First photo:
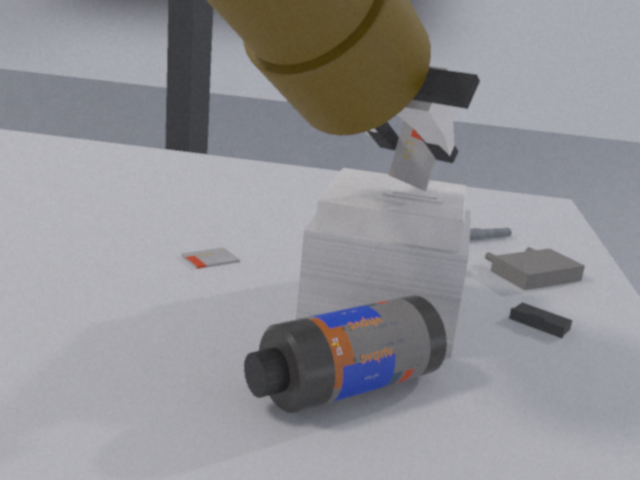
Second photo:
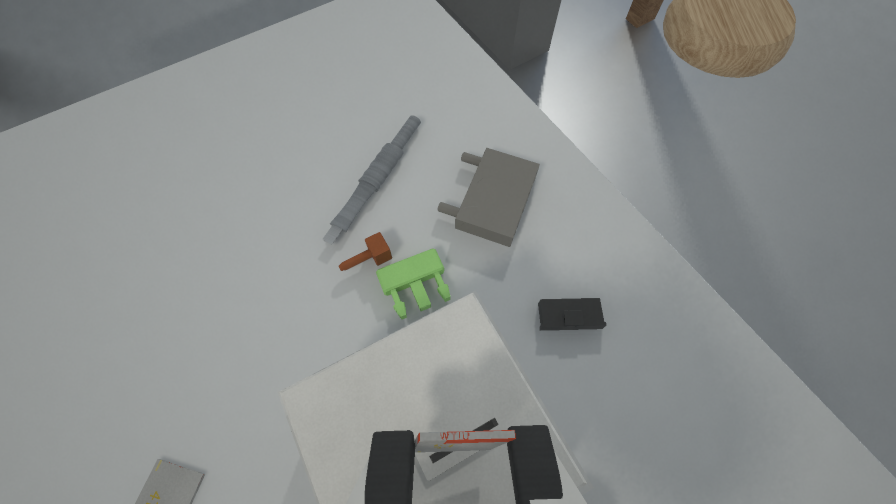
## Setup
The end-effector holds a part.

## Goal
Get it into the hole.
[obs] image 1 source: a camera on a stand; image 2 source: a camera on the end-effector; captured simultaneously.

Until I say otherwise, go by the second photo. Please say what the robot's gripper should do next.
Tilt the part's back end 7° left and 4° down in the image, pivoting on its leading end. Turn it 26° counterclockwise, as seen from its back end. Move the part 4.4 mm right and 2.4 mm up in the image. Then guide it straight in.
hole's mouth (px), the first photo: (414, 195)
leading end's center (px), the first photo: (407, 183)
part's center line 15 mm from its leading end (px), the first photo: (414, 157)
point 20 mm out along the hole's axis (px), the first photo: (419, 160)
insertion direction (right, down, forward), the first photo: [-0.09, 0.93, 0.34]
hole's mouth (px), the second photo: (464, 440)
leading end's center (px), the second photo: (451, 447)
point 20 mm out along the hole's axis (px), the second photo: (466, 437)
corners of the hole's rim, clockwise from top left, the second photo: (429, 456), (494, 417), (498, 424), (432, 463)
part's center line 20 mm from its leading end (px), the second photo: (460, 440)
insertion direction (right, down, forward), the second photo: [0.00, 0.43, 0.90]
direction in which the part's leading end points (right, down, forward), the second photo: [-0.12, 0.48, 0.87]
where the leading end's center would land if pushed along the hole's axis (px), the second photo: (450, 448)
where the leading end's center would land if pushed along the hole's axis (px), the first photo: (405, 194)
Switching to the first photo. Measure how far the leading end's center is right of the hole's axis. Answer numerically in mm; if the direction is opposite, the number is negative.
-5.0
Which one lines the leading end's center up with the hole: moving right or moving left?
right
